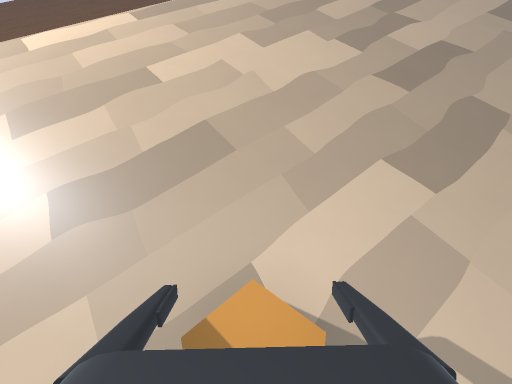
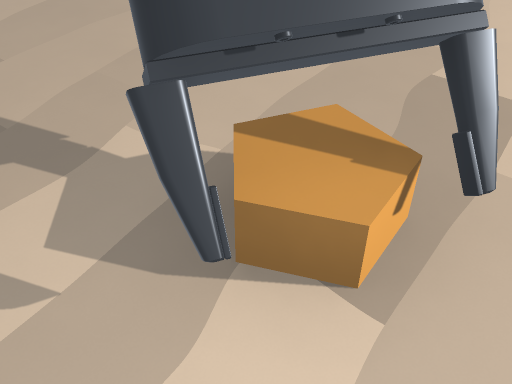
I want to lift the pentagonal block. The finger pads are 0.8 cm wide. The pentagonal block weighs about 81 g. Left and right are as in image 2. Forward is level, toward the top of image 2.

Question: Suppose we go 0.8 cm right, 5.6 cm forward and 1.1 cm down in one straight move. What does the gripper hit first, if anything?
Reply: The pentagonal block
